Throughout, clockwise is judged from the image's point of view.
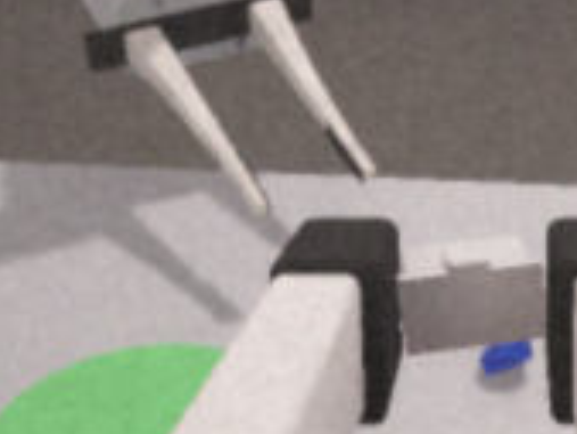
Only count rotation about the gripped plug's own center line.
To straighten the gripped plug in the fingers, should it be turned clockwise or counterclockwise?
Clockwise
